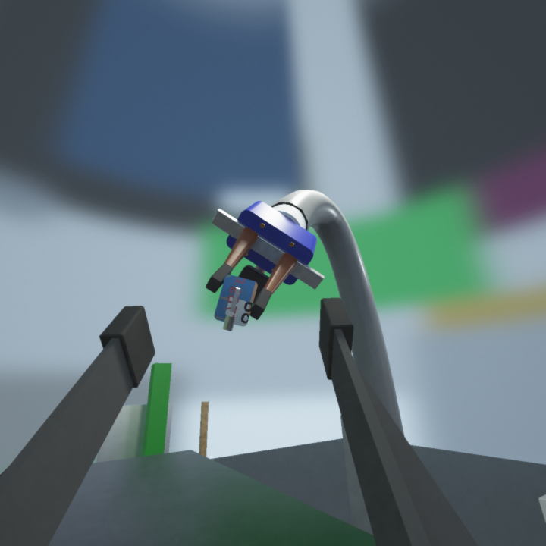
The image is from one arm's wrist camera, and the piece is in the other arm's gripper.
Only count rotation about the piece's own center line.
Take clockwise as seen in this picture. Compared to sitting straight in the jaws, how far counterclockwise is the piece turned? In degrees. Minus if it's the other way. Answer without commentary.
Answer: 17
